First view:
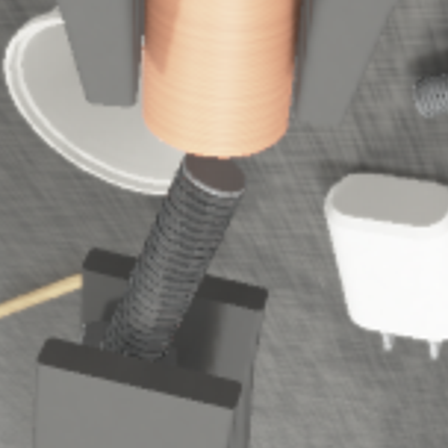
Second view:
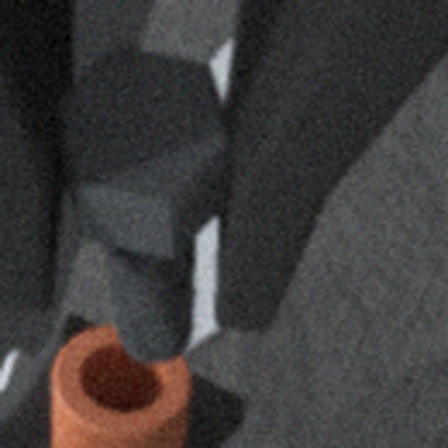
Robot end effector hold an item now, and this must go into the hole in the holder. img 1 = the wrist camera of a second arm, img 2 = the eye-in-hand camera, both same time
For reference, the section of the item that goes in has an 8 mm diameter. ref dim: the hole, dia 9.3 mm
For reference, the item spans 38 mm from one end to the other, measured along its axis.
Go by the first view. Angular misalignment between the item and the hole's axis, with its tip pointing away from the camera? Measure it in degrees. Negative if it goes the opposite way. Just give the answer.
1
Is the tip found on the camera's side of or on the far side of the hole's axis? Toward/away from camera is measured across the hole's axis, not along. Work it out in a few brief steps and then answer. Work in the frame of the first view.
The first view: tip at (215, 170), hole at (215, 118)
The second view: tip at (155, 328), hole at (122, 377)
Let g be the gap along the axis, d the offset away from the first view's camera, and s the offset to the right in the first view
s ≈ 0.4 mm
In the first view it looks 5.6 mm out along the axis: 0.85 g - 0.53 d = 5.6
In the second view it looks 3.0 mm across the axis (right is positive): 0.98 d + 0.18 s = 3.0
Solving: g = 8.5 mm, d = 3.0 mm
Final answer: Far side
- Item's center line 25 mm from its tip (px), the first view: (142, 328)
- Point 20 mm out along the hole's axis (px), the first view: (205, 269)
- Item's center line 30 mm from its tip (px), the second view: (146, 176)
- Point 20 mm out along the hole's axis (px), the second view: (131, 242)
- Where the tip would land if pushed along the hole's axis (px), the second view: (150, 380)
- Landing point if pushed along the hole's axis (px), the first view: (220, 103)
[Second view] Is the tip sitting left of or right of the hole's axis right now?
Right
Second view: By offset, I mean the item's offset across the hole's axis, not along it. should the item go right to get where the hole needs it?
no
